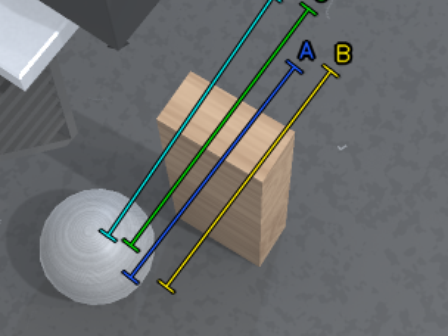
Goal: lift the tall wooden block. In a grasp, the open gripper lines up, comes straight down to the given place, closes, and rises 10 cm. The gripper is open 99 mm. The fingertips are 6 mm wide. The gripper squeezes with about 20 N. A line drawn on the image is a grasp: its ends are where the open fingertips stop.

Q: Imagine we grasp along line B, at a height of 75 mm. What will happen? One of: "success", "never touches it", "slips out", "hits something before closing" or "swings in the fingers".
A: success
